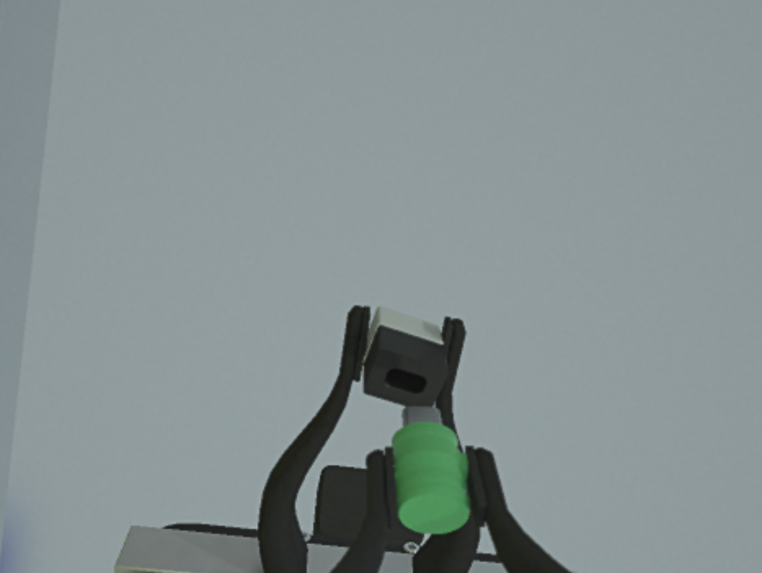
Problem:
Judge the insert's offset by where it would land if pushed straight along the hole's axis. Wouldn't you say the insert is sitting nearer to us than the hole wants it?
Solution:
No
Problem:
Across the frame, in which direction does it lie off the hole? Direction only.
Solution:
right
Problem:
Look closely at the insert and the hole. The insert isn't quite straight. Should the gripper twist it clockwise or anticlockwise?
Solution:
clockwise
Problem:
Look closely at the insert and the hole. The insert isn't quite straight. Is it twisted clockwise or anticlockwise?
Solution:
anticlockwise
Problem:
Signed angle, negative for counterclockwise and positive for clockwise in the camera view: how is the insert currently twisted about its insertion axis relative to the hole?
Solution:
-17°
